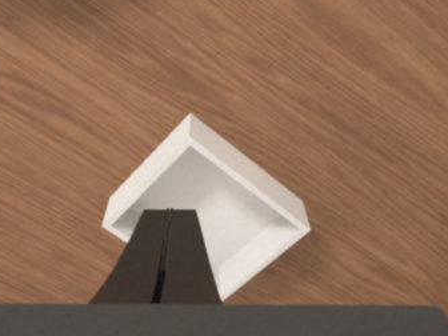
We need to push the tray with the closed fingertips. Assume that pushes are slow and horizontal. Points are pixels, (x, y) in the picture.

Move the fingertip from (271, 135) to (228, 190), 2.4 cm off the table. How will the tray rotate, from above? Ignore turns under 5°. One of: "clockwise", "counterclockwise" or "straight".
straight

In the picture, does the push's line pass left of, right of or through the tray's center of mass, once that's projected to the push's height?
Through it

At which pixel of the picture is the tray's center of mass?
(206, 208)

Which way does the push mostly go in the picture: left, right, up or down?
down
